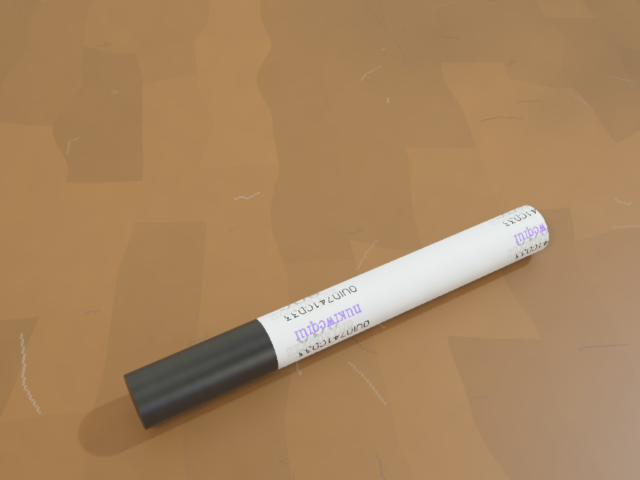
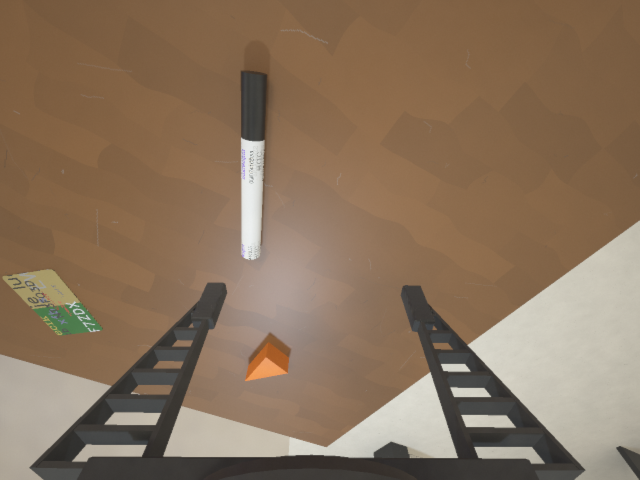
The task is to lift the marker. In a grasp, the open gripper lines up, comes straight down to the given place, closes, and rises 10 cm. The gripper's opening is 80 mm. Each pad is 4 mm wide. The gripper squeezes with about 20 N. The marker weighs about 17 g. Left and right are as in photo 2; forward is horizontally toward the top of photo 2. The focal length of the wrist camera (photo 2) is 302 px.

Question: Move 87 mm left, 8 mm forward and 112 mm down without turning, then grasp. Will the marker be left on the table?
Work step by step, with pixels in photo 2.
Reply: Open fingertips: [147, 178] and [253, 180]
Their height above the table: 6 mm
Way in: a finger hits the marker at [251, 182].
Answer: Yes
